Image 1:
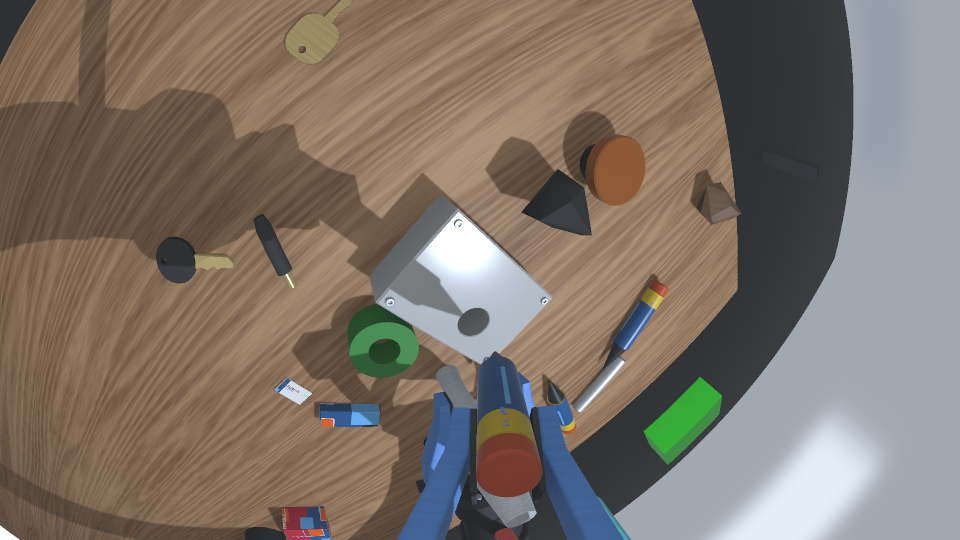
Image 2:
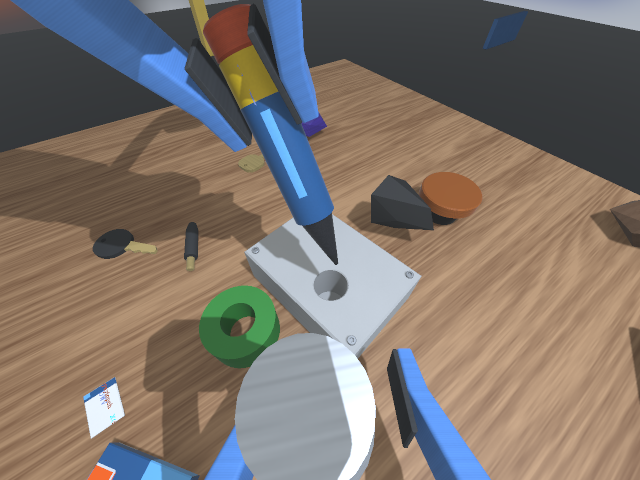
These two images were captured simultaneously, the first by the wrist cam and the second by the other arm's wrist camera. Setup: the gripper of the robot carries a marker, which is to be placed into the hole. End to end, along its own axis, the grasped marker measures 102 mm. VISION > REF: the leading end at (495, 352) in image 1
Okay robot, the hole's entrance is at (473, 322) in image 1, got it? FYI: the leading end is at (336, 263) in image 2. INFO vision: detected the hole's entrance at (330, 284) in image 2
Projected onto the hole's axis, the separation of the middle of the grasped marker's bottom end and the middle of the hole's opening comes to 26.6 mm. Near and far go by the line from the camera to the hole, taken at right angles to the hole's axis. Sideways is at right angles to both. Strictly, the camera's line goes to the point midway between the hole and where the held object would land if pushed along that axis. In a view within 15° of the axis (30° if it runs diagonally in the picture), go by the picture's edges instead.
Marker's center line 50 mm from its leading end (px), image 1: (500, 394)
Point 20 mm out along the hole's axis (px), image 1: (487, 342)
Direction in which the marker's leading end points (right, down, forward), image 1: [0.00, -0.12, 0.99]
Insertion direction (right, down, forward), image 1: [-0.37, -0.43, 0.82]
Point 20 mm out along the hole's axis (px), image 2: (331, 265)
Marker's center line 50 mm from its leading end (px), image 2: (295, 171)
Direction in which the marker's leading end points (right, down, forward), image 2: [0.36, 0.80, 0.47]
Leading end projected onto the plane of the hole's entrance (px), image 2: (334, 288)
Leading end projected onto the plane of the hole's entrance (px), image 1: (477, 325)
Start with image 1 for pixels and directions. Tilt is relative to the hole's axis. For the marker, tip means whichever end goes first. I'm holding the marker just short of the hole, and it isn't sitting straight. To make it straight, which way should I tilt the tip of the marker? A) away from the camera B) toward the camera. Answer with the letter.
B
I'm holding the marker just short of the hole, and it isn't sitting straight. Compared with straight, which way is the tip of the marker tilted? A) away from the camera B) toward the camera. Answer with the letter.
A
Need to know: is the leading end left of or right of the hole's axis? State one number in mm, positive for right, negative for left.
0.5
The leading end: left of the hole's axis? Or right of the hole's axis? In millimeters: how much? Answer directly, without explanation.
Right, 0.5 mm
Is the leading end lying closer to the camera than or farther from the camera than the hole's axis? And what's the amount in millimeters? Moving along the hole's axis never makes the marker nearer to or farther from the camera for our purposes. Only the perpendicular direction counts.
Farther, 3.5 mm
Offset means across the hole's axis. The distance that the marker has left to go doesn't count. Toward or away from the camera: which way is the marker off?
Away from the camera
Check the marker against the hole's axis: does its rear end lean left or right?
Left
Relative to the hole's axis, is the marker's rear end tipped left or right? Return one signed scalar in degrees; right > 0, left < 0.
-9
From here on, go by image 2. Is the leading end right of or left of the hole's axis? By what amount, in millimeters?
Right, 2.4 mm
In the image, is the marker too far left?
No
